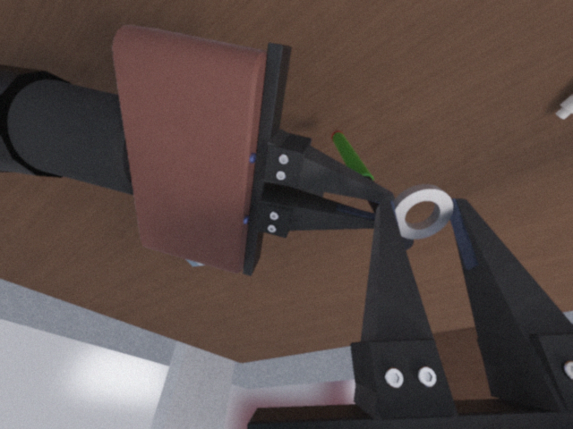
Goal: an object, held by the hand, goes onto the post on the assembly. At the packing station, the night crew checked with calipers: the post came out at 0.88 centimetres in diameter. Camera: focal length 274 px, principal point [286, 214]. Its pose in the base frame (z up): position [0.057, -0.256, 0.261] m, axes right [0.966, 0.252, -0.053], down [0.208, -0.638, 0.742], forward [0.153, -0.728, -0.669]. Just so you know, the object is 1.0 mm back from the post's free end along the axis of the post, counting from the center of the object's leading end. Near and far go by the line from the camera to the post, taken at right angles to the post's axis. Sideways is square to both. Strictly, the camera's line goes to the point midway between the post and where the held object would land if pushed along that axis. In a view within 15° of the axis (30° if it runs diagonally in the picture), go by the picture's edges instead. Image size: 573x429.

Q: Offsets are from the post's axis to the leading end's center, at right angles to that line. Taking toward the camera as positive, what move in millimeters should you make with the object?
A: -13 mm

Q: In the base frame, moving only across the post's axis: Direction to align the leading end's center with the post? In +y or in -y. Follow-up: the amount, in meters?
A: -y, 0.016 m

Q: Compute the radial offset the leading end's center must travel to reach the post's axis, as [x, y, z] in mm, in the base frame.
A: [3.5, -16.5, 4.9]

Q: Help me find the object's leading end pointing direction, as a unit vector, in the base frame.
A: [0.00, -0.28, -0.96]

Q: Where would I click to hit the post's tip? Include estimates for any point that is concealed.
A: [403, 243]

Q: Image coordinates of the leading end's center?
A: [417, 209]

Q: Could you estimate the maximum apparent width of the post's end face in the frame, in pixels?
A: 22 px

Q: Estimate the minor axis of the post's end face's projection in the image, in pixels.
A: 15 px

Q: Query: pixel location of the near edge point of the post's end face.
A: [398, 237]

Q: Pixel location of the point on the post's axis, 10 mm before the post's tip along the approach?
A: [413, 259]

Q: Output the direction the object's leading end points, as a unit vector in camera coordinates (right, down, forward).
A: [-0.02, -0.53, 0.85]

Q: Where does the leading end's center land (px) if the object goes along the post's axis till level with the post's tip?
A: [416, 208]

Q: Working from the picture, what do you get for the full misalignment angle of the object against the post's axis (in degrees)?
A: 0°
